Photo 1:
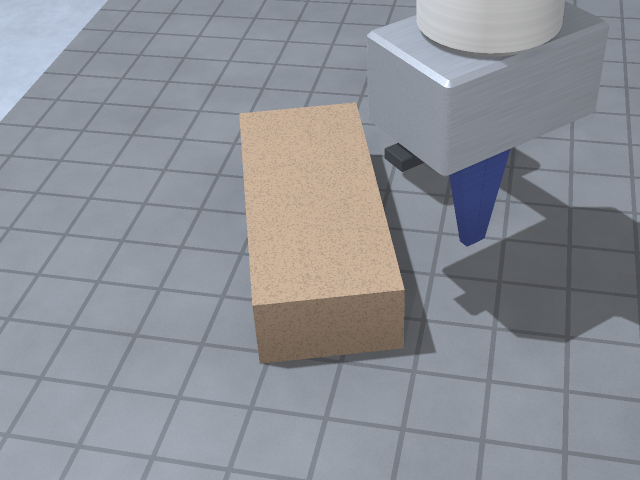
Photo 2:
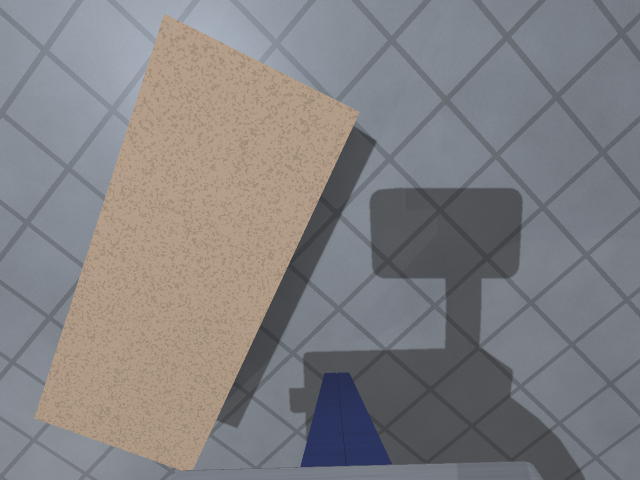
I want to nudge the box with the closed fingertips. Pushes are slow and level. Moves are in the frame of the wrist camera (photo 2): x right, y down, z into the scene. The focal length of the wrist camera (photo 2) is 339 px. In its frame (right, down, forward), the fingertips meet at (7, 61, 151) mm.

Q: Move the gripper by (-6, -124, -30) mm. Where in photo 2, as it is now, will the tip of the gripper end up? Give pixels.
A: (323, 62)

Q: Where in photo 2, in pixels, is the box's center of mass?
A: (197, 265)

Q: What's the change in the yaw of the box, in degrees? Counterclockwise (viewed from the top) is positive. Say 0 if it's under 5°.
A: 13

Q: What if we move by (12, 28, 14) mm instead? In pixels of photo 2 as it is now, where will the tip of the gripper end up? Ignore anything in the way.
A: (359, 422)

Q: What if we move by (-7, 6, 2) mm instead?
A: (320, 388)
